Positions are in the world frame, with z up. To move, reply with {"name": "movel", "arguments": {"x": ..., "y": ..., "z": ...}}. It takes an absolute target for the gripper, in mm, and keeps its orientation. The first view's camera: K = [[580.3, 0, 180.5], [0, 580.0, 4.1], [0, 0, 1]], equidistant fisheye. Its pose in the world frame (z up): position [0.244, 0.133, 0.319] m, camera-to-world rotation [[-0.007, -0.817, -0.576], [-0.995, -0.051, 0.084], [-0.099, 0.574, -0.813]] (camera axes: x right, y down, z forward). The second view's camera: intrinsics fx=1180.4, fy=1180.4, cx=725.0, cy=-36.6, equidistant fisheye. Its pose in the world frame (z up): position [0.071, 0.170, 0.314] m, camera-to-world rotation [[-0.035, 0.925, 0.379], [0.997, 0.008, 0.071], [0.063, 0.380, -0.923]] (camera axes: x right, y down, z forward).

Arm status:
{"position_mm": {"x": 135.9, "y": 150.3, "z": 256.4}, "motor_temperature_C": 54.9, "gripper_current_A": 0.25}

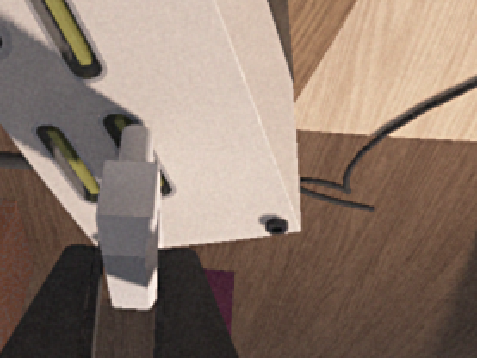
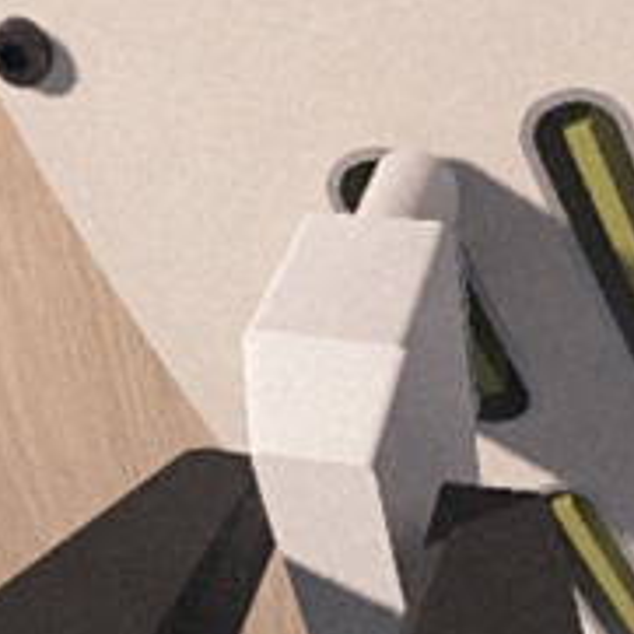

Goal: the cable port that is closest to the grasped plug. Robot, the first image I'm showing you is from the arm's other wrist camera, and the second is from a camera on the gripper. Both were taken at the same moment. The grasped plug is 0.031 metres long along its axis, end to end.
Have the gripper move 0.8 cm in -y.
{"name": "movel", "arguments": {"x": 135.9, "y": 142.3, "z": 256.4}}
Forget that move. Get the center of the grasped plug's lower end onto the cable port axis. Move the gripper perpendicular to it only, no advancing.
{"name": "movel", "arguments": {"x": 137.7, "y": 150.7, "z": 256.4}}
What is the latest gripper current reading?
0.25 A
